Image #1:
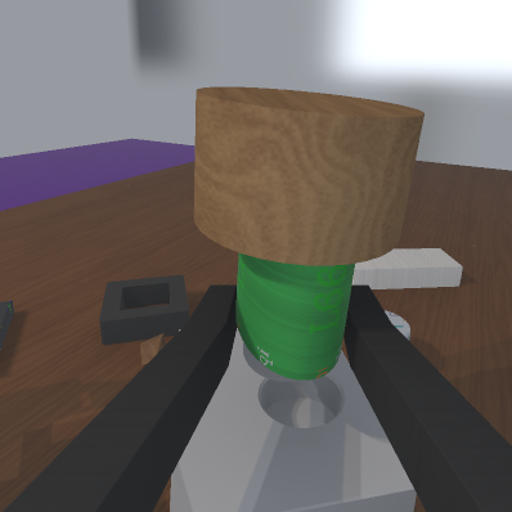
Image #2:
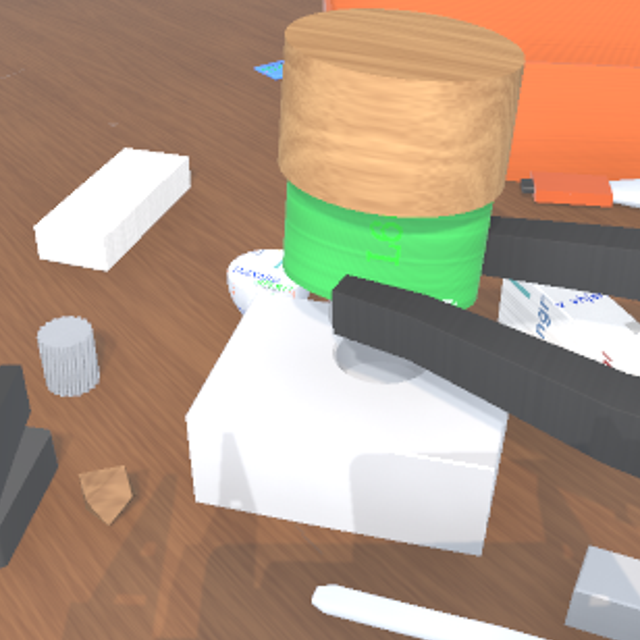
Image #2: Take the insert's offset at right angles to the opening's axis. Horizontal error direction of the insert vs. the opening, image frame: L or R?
L
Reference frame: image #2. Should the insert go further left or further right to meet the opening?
right
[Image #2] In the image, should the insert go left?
No
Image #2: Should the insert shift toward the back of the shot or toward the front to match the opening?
Toward the back
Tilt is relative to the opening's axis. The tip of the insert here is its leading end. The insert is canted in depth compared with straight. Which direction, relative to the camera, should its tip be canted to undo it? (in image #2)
Away from the camera
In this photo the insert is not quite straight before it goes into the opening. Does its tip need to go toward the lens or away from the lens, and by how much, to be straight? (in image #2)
Away from the lens, 2°
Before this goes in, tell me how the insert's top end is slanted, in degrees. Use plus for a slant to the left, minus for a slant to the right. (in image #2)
-4°
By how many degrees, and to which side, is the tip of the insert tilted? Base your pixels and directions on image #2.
4° to the left
